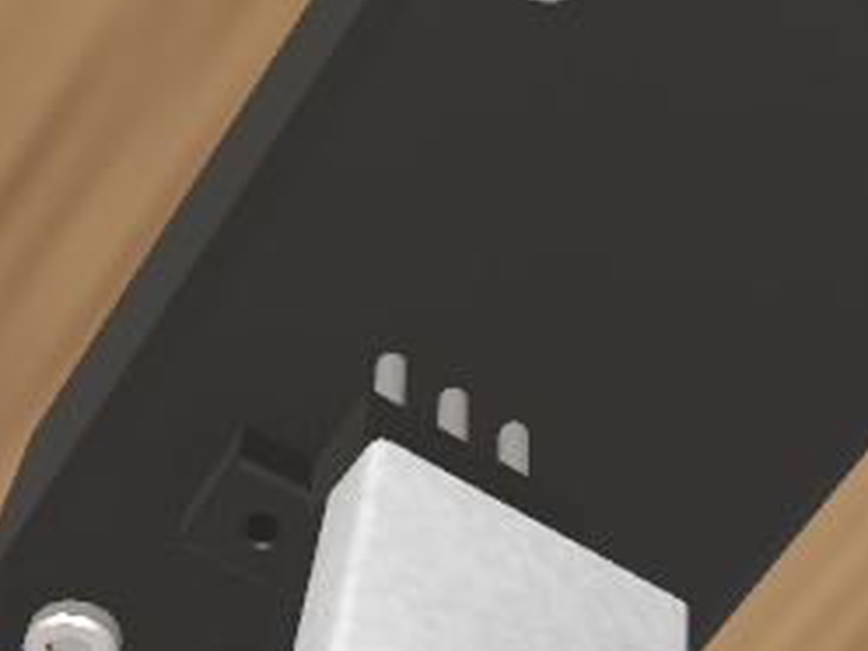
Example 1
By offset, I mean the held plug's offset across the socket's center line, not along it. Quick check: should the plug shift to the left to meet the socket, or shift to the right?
It should shift to the left.
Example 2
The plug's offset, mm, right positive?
5.1 mm
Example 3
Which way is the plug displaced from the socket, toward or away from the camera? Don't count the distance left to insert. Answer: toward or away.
toward
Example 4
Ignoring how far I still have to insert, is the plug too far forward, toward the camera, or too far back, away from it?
It's too far forward.
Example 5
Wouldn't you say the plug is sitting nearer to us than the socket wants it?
Yes
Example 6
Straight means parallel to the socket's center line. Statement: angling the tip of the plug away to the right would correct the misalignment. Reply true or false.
true
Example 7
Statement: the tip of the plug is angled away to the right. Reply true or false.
false
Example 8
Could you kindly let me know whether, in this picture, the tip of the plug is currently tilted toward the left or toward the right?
The tip is tilted toward the left.
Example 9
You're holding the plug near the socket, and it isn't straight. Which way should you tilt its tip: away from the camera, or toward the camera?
toward
